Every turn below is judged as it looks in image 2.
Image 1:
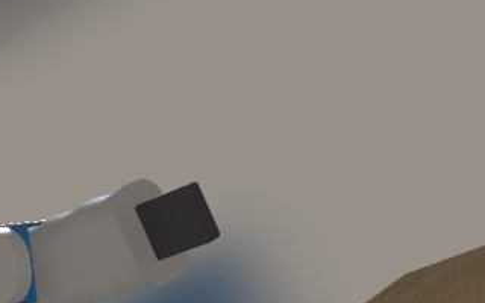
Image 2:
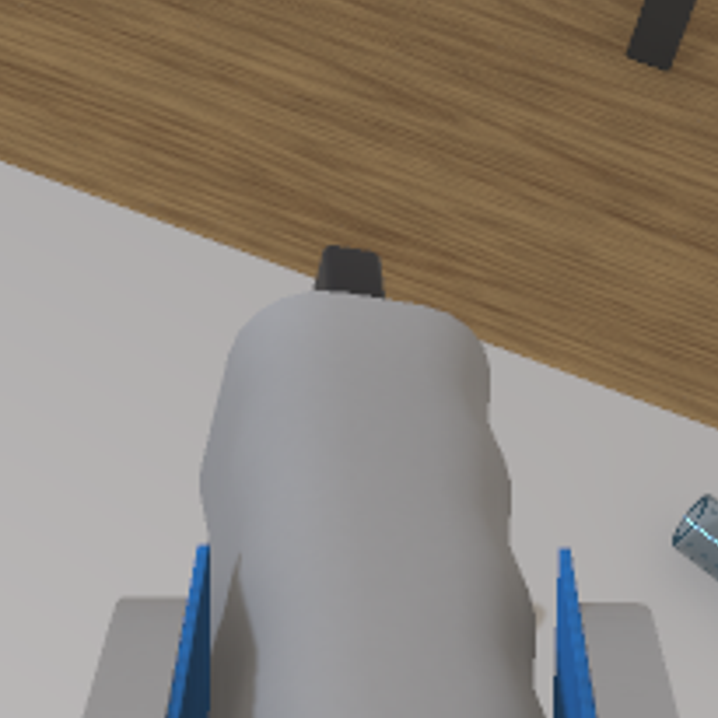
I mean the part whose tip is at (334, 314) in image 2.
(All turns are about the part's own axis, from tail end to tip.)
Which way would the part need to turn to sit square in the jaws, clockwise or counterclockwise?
counterclockwise

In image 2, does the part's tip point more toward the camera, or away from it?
away
